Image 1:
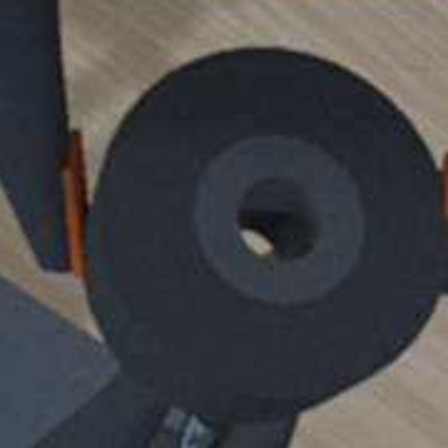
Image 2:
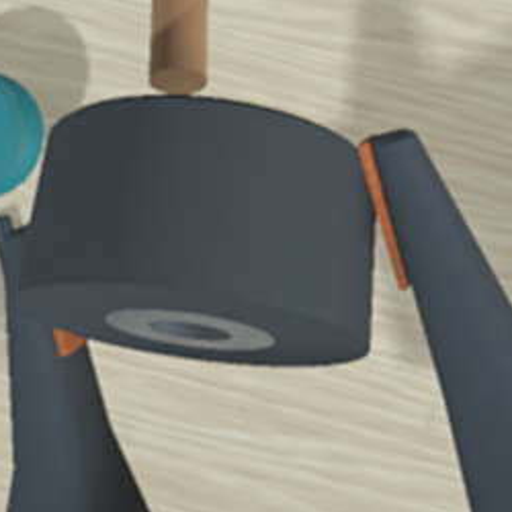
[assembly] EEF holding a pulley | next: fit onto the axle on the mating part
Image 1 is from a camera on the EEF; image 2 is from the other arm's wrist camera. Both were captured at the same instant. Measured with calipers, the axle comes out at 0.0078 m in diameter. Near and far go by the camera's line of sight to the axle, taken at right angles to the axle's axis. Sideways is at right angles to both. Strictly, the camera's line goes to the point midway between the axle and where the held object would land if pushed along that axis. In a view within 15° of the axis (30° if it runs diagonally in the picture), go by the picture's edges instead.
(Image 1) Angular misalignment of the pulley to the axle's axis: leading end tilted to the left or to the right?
left
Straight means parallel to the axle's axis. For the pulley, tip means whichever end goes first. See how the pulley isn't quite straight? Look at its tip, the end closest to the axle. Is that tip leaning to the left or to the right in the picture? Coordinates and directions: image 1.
Left
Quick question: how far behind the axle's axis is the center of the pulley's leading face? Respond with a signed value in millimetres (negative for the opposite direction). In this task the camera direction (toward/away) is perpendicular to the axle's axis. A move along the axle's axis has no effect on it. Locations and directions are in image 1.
-6
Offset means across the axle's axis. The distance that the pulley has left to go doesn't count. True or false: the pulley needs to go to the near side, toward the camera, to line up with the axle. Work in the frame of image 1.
False
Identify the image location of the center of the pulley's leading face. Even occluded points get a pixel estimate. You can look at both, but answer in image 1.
(241, 267)
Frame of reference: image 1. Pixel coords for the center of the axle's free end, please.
(280, 275)
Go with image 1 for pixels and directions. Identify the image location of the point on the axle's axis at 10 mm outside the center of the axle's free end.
(291, 251)
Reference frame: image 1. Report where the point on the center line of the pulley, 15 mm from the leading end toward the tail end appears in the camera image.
(270, 231)
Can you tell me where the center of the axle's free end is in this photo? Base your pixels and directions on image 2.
(177, 82)
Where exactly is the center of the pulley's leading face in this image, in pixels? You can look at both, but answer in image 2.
(210, 161)
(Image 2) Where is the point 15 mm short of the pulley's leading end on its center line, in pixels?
(194, 287)
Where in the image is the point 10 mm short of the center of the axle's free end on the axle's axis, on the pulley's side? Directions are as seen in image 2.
(176, 153)
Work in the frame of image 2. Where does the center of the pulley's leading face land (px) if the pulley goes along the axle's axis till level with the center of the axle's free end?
(211, 60)
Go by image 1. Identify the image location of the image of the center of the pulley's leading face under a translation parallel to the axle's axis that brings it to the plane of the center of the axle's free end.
(230, 299)
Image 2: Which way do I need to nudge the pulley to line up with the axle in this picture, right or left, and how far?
Left, 4 mm
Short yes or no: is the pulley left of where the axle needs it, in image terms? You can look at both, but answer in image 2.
No
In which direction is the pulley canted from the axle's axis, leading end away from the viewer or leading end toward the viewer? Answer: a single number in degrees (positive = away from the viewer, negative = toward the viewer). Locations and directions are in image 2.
-1
